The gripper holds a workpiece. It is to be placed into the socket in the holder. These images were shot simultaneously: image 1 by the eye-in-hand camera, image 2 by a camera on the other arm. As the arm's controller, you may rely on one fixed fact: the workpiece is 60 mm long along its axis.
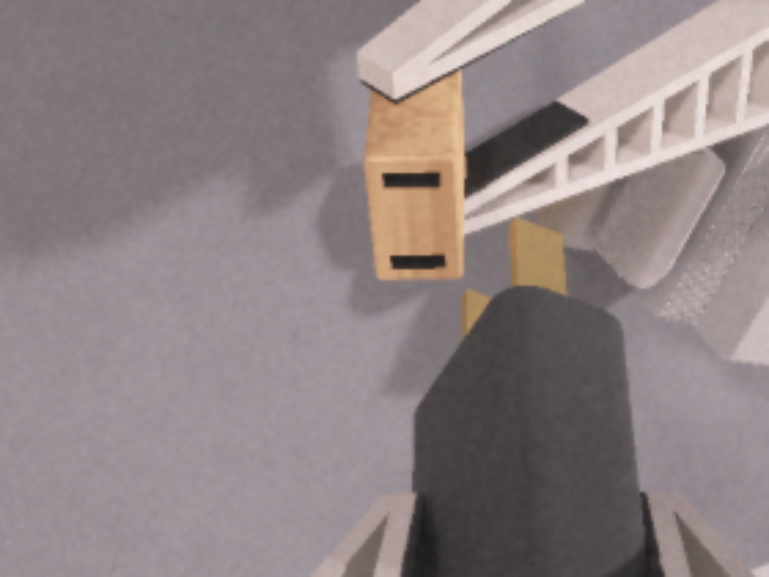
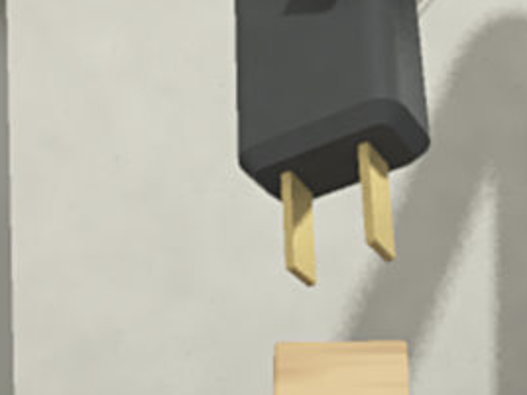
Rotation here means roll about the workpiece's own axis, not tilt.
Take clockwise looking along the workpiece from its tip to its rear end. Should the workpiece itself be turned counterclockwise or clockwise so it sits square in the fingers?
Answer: Clockwise
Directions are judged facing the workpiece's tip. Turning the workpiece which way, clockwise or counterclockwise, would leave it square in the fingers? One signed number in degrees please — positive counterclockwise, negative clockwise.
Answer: -28
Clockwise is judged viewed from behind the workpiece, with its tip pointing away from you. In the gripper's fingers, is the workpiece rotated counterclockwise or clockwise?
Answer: Clockwise
